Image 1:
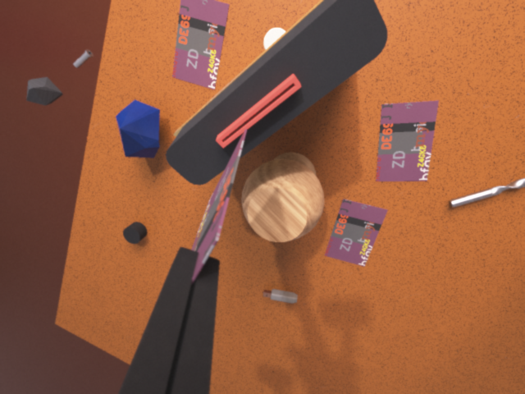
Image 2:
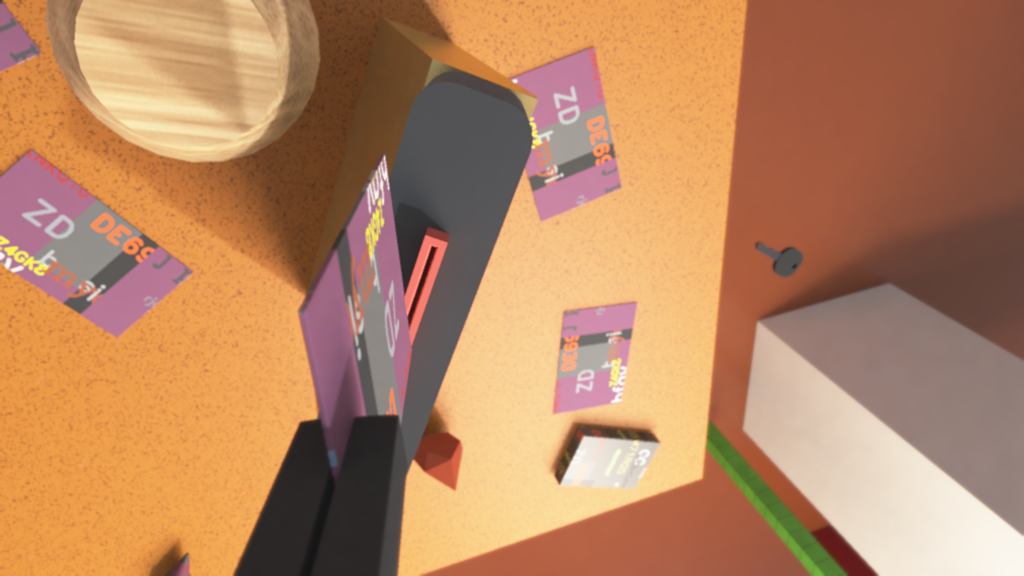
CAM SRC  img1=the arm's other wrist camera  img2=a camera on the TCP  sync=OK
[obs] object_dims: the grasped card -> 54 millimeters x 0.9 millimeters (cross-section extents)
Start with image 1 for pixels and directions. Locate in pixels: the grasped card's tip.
(226, 168)
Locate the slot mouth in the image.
(256, 115)
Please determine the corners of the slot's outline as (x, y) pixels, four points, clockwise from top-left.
(222, 140), (292, 84), (294, 86), (224, 142)
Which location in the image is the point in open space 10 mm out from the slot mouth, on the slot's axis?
(255, 121)
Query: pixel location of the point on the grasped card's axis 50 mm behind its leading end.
(208, 222)
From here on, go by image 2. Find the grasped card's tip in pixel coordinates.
(397, 258)
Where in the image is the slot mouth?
(406, 326)
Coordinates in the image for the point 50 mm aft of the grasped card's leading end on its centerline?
(372, 356)
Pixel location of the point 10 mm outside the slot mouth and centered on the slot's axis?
(402, 342)
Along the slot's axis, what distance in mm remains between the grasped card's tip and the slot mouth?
19.9 mm
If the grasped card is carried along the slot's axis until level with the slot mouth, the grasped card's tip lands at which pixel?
(407, 233)
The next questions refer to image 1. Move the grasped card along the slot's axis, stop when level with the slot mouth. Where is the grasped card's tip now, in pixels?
(230, 152)
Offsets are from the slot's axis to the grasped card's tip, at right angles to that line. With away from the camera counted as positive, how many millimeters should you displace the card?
-27.5 mm
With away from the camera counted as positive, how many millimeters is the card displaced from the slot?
27.5 mm
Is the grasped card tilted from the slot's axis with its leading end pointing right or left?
Right
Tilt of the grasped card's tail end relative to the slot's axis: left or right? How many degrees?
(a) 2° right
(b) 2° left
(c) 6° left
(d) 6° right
b
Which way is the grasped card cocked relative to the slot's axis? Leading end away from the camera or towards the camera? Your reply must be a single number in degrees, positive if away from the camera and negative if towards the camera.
2
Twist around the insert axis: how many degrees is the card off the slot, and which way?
24°, counterclockwise
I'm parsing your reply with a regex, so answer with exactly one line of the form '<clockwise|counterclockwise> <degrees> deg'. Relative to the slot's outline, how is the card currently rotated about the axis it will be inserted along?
counterclockwise 24 deg
